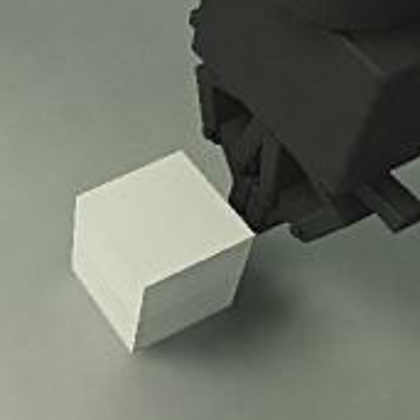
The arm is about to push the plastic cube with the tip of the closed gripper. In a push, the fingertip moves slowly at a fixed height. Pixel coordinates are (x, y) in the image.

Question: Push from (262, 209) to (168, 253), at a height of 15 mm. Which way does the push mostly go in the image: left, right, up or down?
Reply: left

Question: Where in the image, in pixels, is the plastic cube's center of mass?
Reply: (156, 252)

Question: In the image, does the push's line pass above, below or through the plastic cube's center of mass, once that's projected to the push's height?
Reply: Through it

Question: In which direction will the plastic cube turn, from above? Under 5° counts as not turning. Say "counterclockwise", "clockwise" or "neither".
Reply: neither
